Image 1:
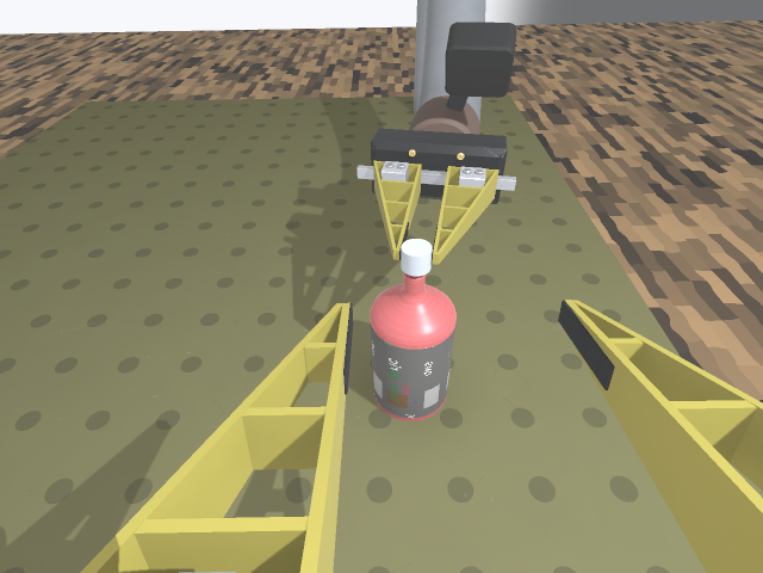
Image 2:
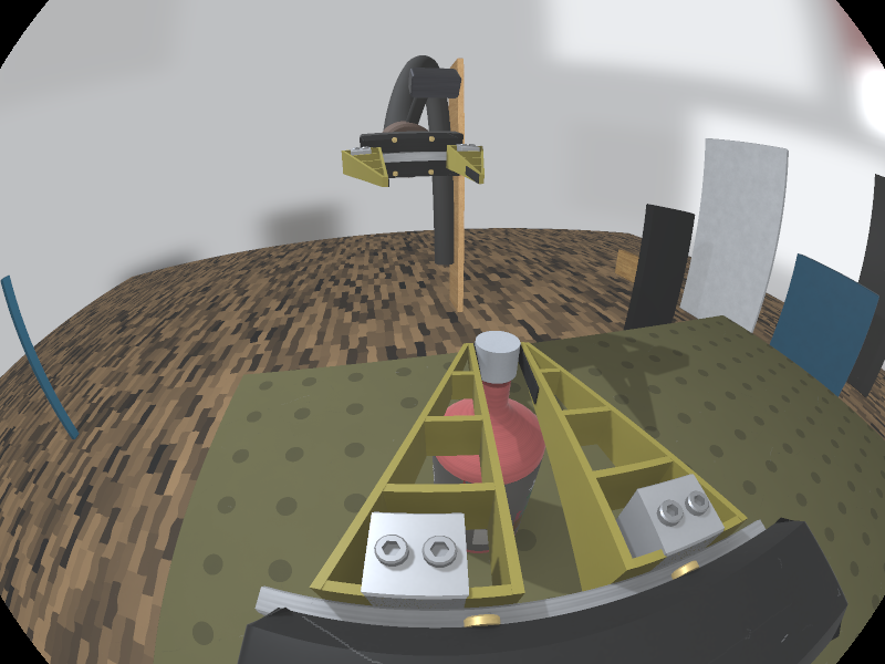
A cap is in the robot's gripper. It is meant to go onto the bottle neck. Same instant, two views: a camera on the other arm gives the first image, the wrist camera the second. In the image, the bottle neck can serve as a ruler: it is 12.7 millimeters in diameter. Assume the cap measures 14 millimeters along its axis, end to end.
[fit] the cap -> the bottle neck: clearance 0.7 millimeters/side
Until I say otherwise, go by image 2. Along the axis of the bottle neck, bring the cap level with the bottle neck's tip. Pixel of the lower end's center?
(494, 379)
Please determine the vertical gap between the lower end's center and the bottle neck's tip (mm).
4.0
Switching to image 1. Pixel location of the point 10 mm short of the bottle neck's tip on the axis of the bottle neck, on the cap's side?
(415, 258)
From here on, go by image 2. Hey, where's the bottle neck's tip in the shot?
(495, 379)
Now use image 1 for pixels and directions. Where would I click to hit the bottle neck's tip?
(414, 272)
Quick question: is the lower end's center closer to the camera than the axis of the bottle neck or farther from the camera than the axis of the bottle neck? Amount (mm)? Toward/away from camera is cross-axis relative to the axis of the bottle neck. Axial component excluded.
0.1 mm closer
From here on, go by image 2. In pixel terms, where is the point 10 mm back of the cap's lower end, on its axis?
(497, 350)
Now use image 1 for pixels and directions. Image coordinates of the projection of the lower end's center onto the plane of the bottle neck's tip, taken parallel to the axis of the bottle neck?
(415, 272)
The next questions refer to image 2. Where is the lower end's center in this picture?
(495, 371)
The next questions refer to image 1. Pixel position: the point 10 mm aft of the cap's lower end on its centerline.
(416, 253)
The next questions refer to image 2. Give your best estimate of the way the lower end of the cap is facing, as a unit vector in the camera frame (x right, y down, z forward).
[0.01, 0.88, 0.47]
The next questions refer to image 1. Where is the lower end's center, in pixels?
(415, 267)
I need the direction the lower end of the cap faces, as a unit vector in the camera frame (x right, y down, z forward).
[0.02, 0.76, 0.65]
